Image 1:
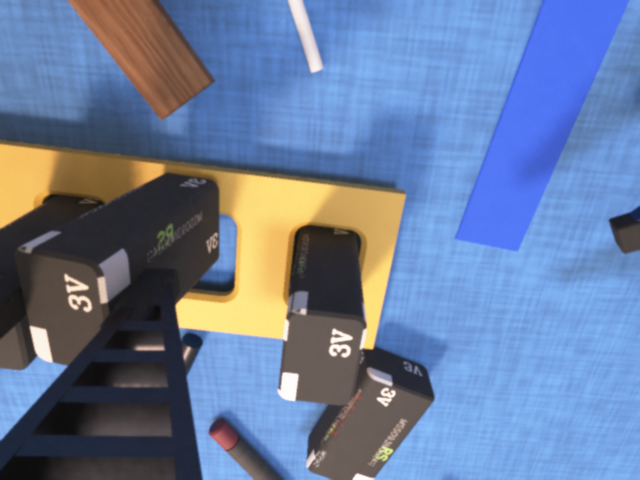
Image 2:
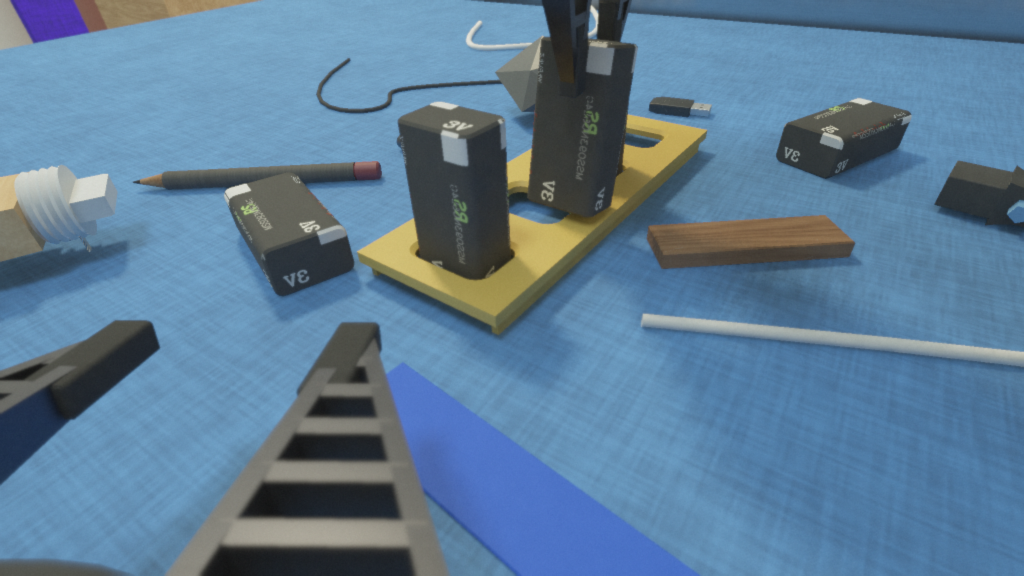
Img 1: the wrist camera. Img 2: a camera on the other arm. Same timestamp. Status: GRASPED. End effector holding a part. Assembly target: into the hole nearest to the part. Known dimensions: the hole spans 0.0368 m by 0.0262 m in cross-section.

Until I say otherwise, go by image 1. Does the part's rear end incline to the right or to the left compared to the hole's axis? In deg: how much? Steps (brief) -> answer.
Tip at (191, 218)
50 mm back along its center line: (105, 284)
If it were straight, that would be at (137, 289)
The difference has a component of 32.5 px to the left
At about 3.7 px/mm, that's 32.5 / 3.7 = 8.8 mm
Its rear end leans asin(8.8 / 50) = 10° that way, so its tip points to the right
So: Left, 10°
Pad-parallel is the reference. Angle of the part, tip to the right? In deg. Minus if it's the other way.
11
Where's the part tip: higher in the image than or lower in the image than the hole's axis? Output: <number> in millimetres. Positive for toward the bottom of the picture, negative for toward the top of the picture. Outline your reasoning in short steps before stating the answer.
Tip at (191, 218), hole at (201, 257)
Gap along the axis ≈ 2.5 mm
Pushed straight in, it lands at (193, 215)
Its miss has a component of 41.5 px toward the top of the picture
Scale that way ≈ 2.39 px/mm
Offset = 41.5 / 2.39 = 17.4 mm
So: -17.4
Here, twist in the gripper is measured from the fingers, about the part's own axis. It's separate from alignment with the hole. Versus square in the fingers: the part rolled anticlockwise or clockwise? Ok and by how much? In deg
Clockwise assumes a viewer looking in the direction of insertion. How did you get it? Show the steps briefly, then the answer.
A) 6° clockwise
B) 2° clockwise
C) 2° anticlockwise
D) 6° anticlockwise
Across its tip, its midline runs from (190, 177) to (192, 255)
Square in the fingers, that would run from (186, 177) to (196, 256)
So it's rolled about 6° clockwise
So: A
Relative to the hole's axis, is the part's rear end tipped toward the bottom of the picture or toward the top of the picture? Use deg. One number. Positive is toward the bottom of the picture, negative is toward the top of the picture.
-1
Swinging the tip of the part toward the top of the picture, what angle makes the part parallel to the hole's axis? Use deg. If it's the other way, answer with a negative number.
1
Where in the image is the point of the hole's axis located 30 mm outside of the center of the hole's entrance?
(177, 298)
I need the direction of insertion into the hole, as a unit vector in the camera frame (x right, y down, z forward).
[0.02, -0.42, 0.91]
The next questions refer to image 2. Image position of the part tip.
(568, 203)
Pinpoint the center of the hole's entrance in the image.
(532, 200)
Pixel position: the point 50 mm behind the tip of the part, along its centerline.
(584, 83)
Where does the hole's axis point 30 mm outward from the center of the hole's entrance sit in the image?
(532, 137)
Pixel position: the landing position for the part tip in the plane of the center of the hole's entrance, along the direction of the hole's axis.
(568, 207)
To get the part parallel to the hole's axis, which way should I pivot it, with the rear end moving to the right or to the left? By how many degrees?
Left, 5°
